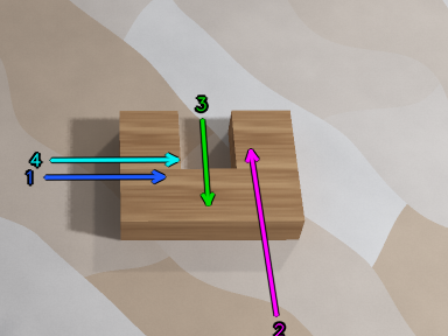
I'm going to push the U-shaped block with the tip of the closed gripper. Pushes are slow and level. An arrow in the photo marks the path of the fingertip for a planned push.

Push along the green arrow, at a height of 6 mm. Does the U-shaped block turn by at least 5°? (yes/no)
no
